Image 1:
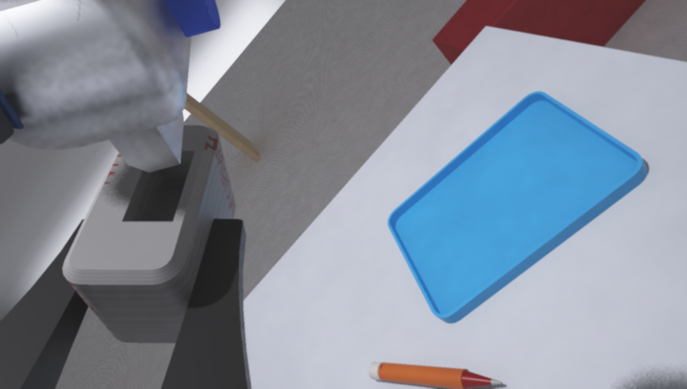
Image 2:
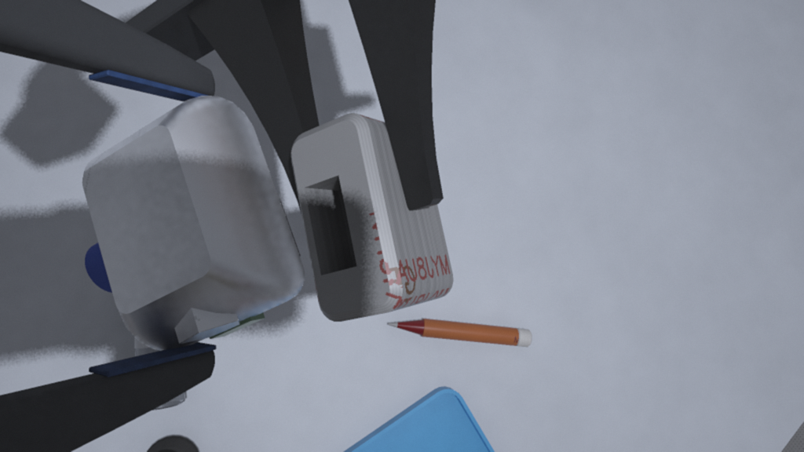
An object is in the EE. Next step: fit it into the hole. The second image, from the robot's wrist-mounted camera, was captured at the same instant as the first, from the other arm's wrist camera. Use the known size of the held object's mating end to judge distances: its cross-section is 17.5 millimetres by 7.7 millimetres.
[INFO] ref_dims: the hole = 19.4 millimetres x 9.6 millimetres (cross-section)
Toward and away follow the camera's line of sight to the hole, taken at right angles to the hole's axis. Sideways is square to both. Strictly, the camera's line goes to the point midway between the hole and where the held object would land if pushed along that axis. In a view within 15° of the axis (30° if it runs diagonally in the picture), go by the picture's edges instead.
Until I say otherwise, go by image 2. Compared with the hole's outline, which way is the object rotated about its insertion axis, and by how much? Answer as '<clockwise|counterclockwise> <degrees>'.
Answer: counterclockwise 11
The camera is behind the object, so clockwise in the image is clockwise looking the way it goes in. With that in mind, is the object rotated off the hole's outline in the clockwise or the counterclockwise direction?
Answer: It's rotated off in the counterclockwise direction.
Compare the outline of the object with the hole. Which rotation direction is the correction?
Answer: Clockwise
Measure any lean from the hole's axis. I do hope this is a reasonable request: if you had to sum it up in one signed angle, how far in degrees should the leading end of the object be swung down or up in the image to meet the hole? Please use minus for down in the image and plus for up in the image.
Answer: +3°
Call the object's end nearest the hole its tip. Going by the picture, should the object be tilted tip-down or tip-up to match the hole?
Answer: tip-up
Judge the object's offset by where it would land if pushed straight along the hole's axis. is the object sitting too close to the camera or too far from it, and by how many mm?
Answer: too far from the camera, 4.3 mm
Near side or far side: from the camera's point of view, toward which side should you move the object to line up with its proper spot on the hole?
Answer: Near side
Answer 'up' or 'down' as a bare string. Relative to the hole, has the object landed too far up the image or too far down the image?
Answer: down
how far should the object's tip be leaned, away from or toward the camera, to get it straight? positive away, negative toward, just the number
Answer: -10°
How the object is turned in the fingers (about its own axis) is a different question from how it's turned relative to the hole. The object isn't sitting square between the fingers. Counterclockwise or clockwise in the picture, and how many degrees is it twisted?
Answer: Counterclockwise, 24°
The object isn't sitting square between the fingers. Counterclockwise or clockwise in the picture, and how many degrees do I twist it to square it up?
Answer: Clockwise, 24°
